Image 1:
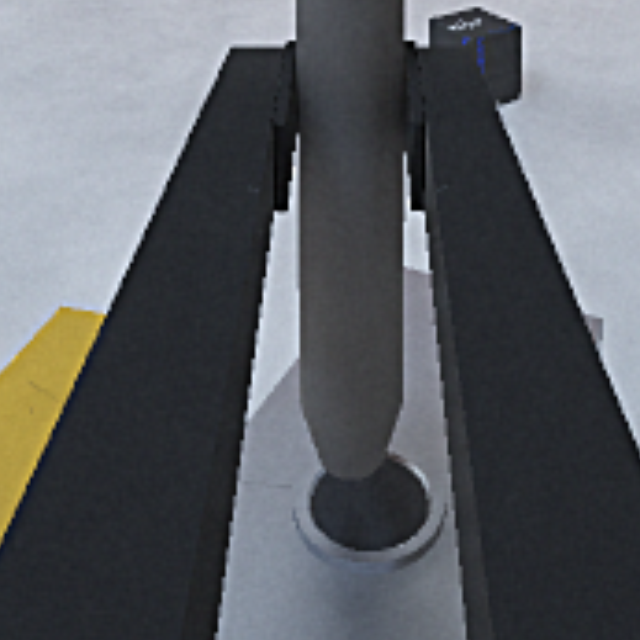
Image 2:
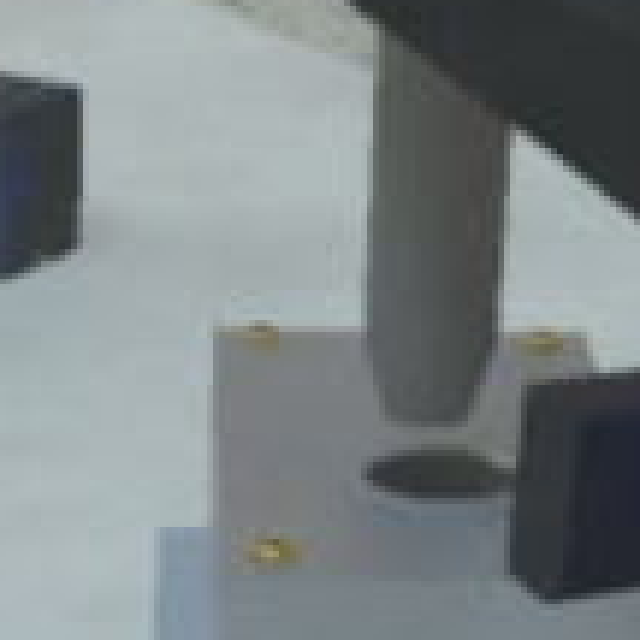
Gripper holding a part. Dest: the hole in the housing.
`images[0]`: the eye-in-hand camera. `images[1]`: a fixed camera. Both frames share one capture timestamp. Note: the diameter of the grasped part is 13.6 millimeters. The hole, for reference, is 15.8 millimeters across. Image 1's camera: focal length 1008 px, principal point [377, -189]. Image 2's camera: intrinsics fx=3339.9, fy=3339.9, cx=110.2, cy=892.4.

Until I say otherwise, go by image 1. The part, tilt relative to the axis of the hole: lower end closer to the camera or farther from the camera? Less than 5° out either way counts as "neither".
neither

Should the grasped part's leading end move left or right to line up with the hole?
right

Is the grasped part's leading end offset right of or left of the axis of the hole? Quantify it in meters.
left, 0.002 m

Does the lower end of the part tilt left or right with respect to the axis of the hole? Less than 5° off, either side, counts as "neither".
neither

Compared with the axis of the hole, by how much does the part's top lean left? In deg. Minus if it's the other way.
0

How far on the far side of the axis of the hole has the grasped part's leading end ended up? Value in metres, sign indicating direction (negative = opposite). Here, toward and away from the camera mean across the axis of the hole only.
0.000

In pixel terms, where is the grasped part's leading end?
[351, 453]

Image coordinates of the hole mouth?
[369, 497]

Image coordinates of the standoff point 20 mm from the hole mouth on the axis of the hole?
[369, 361]

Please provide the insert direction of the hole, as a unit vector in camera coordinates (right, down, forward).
[0.00, 0.99, 0.14]

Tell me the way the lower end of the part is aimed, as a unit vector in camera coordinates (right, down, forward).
[0.00, 0.99, 0.15]

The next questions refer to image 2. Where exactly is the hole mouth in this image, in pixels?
[441, 473]

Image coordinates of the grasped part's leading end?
[426, 413]

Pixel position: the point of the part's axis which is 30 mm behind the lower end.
[442, 119]

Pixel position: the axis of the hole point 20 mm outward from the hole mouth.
[452, 283]

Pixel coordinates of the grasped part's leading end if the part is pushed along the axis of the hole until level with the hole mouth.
[422, 477]

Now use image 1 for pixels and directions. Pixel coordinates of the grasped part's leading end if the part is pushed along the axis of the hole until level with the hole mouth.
[351, 499]
